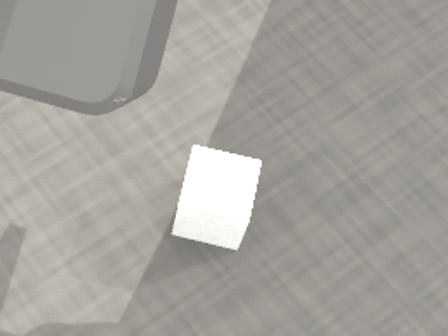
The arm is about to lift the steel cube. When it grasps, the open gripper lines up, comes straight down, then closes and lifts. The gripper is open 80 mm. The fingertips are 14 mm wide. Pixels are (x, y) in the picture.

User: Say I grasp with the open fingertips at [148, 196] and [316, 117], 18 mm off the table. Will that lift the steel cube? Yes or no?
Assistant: No
